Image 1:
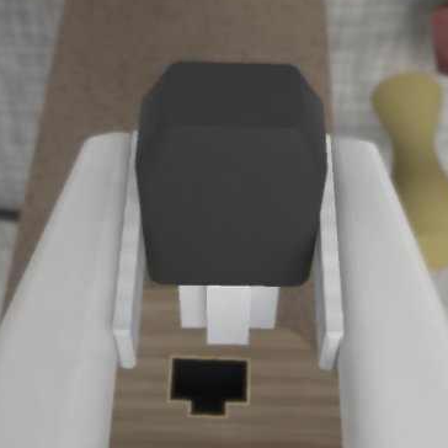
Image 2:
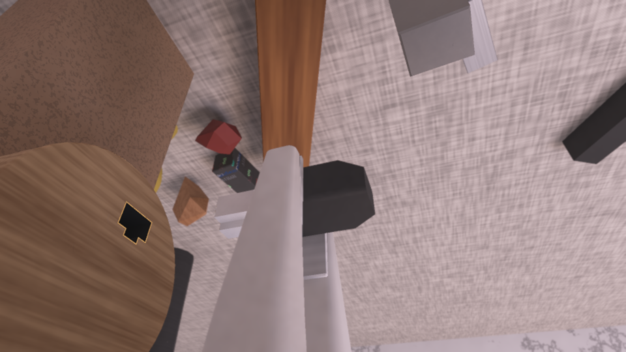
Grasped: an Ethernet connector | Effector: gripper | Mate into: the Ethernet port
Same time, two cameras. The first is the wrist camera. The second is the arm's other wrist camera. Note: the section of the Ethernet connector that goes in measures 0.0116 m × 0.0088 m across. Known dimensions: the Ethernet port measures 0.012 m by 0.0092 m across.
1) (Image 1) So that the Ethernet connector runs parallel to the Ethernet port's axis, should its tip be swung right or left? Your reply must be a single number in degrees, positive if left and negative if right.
2
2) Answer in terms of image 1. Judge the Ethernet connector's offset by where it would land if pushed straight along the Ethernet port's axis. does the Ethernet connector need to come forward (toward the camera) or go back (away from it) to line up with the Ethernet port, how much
back, 2.3 mm
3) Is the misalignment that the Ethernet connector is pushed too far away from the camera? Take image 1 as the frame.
No
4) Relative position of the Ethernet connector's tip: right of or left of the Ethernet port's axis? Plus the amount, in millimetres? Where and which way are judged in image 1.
Right, 1.8 mm
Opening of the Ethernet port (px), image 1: [209, 380]
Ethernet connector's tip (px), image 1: [228, 305]
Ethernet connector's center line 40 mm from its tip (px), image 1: [232, 103]
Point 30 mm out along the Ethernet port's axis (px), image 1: [216, 286]
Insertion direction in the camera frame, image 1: [-0.07, 0.62, 0.78]
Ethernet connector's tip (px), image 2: [225, 217]
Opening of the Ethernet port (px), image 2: [135, 222]
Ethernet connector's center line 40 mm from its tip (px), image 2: [364, 192]
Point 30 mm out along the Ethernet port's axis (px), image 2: [225, 207]
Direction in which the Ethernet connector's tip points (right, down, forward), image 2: [-0.95, 0.19, 0.24]
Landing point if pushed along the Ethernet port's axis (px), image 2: [137, 232]
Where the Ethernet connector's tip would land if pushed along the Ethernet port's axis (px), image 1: [219, 395]
